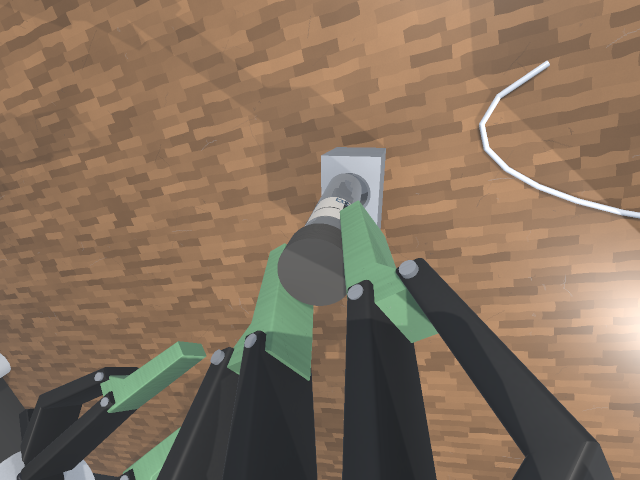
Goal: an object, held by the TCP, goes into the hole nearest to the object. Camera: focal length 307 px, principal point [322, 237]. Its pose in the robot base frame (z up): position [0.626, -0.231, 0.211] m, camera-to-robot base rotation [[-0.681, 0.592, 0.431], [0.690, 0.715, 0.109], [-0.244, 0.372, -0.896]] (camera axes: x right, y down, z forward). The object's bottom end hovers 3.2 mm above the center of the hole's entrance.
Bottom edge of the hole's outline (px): [348, 211]
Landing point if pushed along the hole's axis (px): [345, 188]
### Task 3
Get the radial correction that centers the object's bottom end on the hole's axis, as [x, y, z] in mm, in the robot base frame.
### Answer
[0.4, 4.4, 0.0]
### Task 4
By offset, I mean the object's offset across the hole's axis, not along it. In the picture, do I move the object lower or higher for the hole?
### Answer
Move it lower in the picture.
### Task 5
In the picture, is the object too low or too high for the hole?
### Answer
It's too high in the picture.
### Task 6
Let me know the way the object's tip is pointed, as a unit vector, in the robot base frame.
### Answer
[0.04, -0.08, -1.00]
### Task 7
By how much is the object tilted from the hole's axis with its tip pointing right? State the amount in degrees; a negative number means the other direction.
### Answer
-5
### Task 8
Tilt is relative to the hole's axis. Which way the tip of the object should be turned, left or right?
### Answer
It should be turned to the right.
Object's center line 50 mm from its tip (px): [335, 215]
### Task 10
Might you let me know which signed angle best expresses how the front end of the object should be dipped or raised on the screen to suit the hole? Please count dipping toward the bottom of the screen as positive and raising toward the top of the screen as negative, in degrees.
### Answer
+2°
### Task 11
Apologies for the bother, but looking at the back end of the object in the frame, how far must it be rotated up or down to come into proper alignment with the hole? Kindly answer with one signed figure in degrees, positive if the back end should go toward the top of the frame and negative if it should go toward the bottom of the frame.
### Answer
+2°
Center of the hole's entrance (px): [349, 194]
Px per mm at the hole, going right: 1.4
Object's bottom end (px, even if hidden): [344, 190]
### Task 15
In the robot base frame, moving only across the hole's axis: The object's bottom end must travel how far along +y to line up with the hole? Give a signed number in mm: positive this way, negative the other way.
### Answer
4
